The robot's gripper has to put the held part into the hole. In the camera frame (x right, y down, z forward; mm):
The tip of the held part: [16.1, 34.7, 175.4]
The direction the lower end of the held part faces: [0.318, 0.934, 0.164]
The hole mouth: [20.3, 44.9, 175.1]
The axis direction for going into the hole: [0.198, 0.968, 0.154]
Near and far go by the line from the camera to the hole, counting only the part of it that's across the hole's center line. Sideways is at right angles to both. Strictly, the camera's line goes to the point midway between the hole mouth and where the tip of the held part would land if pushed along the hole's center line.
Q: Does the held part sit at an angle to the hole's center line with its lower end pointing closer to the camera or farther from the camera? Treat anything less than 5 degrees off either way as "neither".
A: neither
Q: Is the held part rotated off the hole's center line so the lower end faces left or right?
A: right
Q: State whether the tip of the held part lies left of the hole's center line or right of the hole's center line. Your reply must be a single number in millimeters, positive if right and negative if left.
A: -2.2
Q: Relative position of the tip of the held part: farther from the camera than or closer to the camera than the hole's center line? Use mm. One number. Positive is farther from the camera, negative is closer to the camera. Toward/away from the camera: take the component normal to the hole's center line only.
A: 1.9
